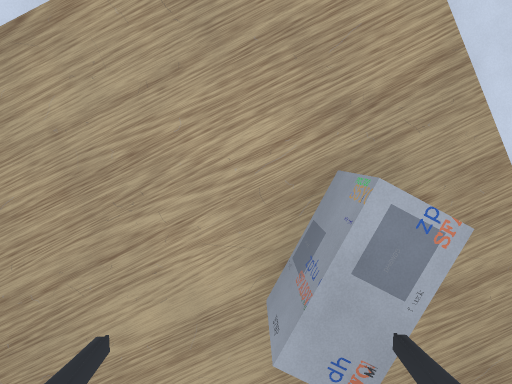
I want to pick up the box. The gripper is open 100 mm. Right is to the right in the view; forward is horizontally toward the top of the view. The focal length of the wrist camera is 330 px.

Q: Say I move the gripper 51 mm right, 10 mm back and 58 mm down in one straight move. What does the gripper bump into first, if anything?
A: The box
